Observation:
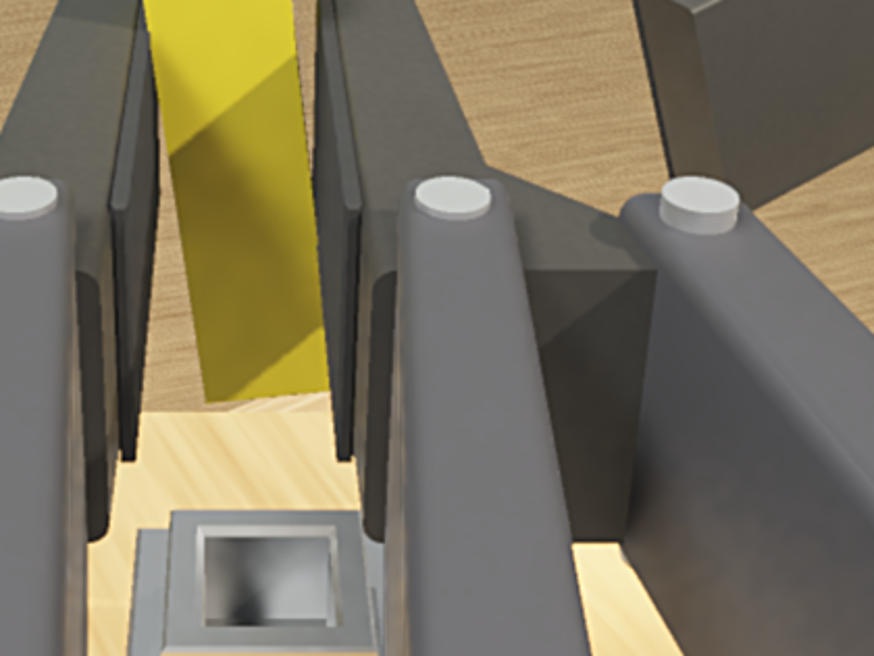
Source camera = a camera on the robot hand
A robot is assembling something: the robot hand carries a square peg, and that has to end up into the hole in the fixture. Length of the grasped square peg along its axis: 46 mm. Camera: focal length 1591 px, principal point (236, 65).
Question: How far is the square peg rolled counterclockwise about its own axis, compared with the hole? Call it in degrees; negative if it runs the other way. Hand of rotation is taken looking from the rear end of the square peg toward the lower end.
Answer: 0

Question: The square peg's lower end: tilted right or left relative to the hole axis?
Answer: right

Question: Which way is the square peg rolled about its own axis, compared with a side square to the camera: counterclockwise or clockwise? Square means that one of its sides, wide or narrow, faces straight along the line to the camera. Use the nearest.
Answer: clockwise

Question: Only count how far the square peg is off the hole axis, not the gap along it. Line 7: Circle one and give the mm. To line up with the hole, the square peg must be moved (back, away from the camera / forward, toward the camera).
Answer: Forward, toward the camera, 3.6 mm

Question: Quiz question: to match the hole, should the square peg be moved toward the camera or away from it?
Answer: Toward it

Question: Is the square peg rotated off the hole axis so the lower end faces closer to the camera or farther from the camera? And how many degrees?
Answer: 0 deg

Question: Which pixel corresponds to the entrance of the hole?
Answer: (267, 574)

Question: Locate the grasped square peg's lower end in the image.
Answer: (268, 362)

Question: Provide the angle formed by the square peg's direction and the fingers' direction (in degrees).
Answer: 90 deg

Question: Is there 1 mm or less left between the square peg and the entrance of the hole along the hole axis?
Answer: no

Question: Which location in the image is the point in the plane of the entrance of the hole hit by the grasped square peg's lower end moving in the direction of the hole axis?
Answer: (267, 549)

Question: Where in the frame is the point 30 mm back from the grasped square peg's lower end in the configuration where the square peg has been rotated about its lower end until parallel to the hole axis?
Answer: (271, 69)
